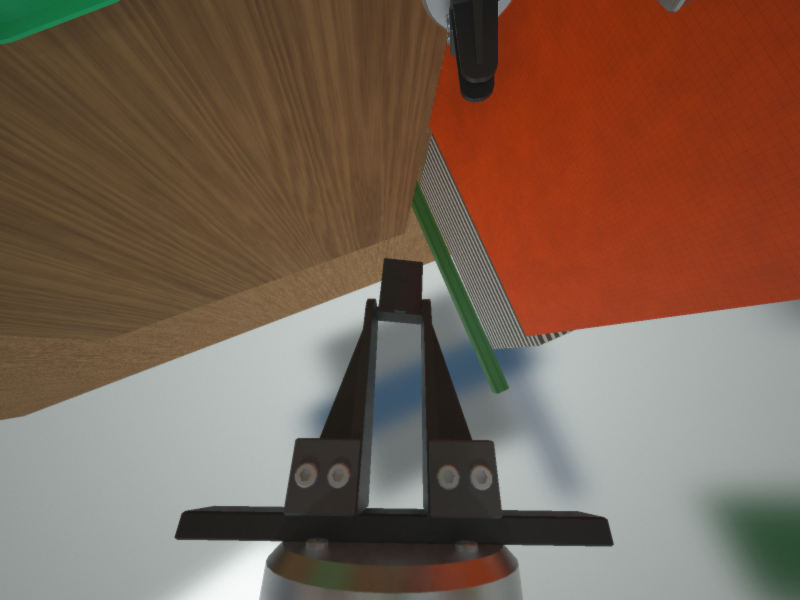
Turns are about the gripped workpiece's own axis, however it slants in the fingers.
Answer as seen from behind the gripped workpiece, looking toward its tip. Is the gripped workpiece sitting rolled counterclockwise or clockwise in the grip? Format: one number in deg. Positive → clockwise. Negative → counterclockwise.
6

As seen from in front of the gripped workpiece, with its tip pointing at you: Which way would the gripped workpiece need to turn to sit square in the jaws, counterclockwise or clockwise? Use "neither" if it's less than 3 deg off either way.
Clockwise
